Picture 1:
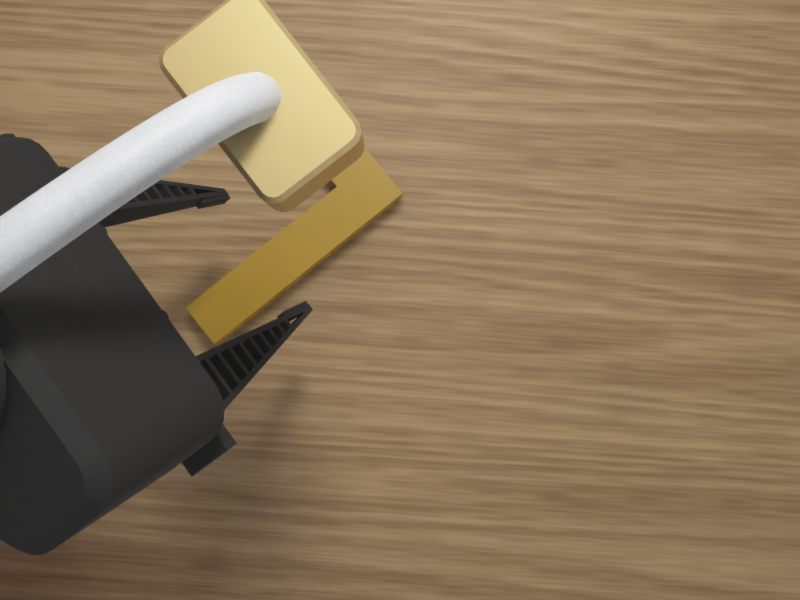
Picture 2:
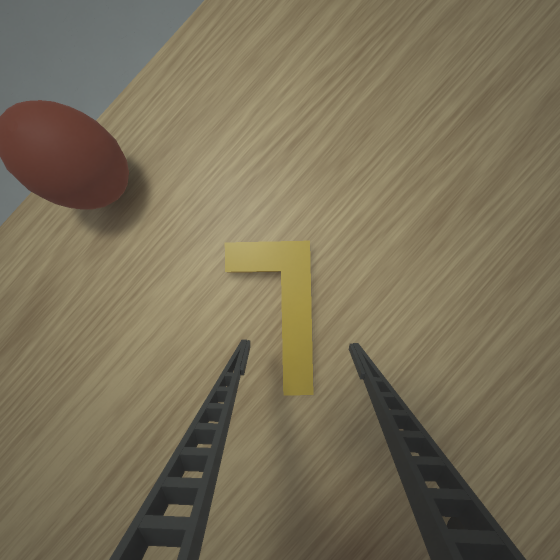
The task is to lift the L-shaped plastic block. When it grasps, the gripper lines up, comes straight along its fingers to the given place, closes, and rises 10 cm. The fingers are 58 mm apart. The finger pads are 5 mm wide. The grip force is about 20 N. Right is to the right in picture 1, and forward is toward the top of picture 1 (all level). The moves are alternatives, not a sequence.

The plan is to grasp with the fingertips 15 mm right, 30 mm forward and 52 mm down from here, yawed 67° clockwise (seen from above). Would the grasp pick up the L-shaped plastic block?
No

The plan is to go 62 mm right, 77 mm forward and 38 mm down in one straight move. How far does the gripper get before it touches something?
All the way

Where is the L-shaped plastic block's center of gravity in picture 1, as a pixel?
(304, 221)

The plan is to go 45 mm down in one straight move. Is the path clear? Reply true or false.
true

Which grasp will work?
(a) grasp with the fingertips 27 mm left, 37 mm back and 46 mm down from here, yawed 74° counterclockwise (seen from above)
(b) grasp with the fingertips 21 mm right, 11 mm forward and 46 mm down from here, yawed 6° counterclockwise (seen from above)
(b)

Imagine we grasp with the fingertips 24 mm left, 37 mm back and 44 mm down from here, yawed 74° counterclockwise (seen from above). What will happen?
A finger catches its edge, and pushes it aside.

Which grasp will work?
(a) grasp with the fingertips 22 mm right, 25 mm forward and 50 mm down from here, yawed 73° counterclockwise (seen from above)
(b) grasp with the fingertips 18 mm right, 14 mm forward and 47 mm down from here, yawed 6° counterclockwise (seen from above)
(b)

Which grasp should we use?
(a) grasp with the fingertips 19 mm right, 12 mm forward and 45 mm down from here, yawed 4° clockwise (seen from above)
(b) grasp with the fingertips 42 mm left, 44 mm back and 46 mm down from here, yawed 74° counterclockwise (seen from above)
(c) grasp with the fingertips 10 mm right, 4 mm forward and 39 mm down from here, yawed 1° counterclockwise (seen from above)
(a)

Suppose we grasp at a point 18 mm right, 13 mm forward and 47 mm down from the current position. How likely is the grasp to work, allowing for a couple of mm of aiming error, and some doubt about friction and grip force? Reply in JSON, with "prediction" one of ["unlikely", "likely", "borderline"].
{"prediction": "likely"}

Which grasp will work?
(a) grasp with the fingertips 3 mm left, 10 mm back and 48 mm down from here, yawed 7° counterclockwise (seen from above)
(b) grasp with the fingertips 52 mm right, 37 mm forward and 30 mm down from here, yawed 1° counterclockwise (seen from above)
(a)

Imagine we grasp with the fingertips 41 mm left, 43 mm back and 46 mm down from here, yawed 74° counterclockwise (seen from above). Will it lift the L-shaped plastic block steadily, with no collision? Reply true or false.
false

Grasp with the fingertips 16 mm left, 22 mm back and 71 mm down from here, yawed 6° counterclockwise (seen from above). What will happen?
A finger hits the table on the way in.
